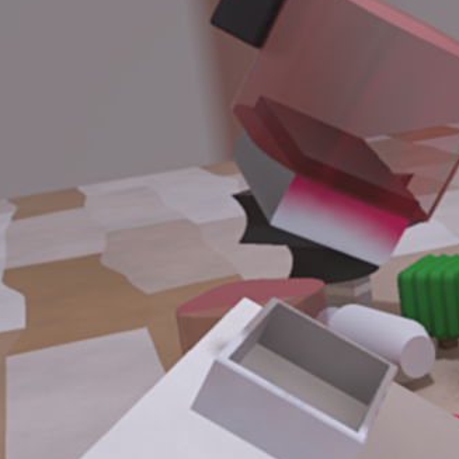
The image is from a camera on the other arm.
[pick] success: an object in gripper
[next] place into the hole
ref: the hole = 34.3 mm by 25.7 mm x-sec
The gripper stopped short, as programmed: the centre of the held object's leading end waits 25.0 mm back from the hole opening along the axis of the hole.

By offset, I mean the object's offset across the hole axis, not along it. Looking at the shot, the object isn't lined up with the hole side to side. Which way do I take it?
Right
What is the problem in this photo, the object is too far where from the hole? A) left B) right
A
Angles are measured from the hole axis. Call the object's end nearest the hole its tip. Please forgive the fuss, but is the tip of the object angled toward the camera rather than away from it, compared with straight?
Yes
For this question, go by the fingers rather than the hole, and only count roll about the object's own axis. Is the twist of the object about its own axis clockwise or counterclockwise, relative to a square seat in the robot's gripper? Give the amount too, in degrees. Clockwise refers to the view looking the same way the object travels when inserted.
31 deg counterclockwise
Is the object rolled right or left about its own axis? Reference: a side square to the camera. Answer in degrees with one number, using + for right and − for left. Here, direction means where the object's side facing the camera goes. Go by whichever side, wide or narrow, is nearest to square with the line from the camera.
25
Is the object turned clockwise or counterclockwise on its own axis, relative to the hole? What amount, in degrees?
31 deg counterclockwise
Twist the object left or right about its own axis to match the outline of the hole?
Left
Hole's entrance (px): (314, 362)
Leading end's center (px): (303, 210)
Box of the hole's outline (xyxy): [227, 302, 390, 433]
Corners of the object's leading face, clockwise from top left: (233, 159), (330, 198), (379, 265), (270, 224)
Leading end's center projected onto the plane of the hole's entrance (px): (244, 325)
